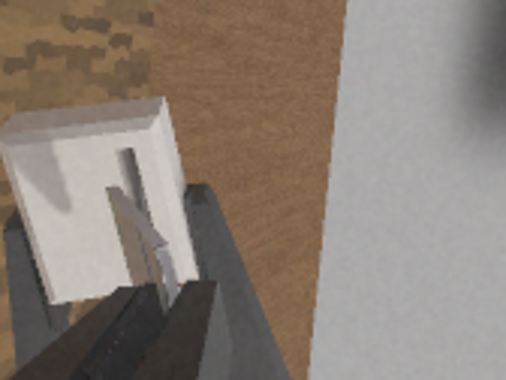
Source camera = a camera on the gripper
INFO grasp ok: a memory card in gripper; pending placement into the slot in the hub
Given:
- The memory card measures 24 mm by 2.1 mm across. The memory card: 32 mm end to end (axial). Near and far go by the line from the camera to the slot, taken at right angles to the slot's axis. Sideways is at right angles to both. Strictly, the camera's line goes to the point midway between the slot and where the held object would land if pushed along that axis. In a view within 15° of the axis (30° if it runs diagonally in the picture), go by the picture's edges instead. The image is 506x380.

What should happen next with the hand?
Tilt the memory card's tail end 18 degrees to the left and 10 degrees further from the camera, pivoting on its leading end. Then slide it straight in.
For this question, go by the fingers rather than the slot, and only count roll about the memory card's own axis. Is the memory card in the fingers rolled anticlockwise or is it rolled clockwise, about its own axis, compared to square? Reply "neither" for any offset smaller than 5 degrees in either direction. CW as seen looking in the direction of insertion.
neither
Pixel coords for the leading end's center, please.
[128, 248]
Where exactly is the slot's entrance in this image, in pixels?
[140, 209]
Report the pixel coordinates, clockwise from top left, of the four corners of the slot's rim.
[114, 149], [133, 147], [163, 265], [146, 267]
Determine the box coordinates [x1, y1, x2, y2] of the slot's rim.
[114, 147, 163, 267]
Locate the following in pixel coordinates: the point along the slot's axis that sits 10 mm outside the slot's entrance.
[134, 229]
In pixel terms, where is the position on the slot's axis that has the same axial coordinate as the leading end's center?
[128, 248]
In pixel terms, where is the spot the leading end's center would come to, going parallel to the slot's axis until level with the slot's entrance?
[140, 209]
